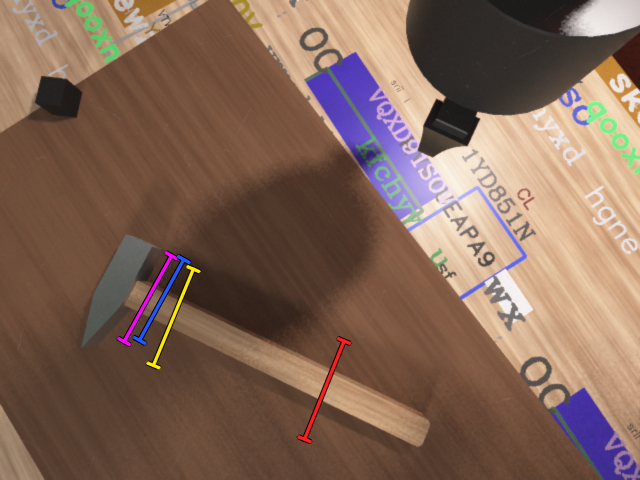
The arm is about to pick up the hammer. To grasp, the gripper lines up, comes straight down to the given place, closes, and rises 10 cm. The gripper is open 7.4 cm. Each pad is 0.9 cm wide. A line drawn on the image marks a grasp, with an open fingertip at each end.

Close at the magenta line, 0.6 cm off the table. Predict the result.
It's held firmly, and lifts cleanly.
